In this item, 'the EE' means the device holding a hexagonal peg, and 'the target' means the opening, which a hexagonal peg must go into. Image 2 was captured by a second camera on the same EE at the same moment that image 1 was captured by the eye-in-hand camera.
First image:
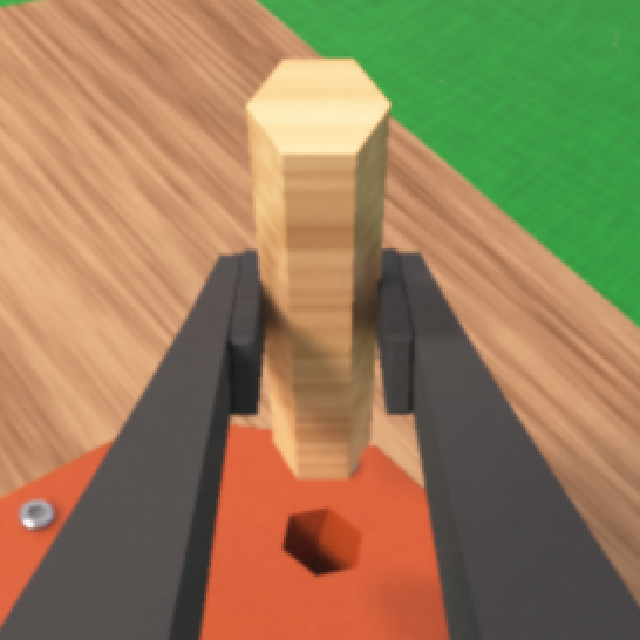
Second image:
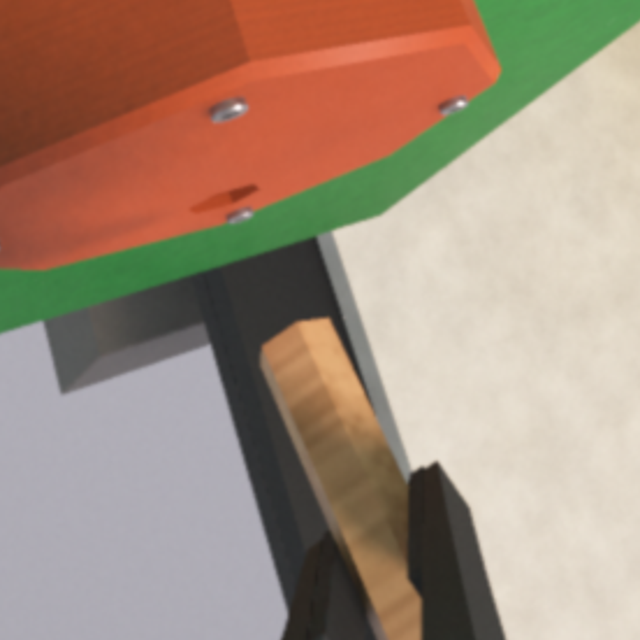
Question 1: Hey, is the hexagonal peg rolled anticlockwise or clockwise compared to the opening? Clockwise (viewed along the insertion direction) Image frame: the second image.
clockwise
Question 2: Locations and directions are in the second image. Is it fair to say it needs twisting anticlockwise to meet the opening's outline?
Yes
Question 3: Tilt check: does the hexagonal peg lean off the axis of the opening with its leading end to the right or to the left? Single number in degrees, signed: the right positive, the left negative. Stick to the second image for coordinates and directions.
-6
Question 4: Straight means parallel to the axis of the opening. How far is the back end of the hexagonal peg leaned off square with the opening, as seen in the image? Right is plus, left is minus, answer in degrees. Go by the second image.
6°
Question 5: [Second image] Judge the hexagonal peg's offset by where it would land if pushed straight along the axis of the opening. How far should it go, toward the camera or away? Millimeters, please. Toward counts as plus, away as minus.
-5 mm
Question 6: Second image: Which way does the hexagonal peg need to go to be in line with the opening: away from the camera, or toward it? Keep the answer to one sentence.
It needs to go away from the camera.
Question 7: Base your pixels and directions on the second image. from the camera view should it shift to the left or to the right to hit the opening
to the left
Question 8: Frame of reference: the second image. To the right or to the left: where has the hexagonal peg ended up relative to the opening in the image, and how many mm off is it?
To the right, 3 mm
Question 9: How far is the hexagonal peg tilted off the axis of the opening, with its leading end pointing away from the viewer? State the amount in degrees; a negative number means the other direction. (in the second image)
18
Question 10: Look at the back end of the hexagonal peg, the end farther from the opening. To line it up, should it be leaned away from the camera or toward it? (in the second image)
Away
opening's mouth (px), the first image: [322, 541]
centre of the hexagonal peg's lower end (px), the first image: [322, 440]
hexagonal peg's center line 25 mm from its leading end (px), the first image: [321, 327]
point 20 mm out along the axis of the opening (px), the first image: [355, 438]
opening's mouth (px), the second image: [224, 199]
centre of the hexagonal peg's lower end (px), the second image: [294, 341]
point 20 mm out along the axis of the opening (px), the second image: [266, 335]
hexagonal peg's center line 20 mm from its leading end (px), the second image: [356, 479]
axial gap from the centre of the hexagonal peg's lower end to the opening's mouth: 22 mm
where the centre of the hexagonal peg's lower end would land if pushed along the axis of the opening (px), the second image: [245, 185]
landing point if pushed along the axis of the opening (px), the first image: [287, 557]
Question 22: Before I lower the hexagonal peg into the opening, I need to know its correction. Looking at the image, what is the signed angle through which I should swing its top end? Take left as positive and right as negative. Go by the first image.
-7°
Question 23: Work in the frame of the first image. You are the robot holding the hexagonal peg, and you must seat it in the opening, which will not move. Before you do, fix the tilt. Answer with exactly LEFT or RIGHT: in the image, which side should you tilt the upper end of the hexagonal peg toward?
RIGHT
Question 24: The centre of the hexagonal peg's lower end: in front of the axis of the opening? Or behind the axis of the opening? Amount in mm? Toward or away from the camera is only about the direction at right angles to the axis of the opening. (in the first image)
4 mm in front
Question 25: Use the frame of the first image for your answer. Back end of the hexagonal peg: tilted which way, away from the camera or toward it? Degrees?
Toward the camera, 18°
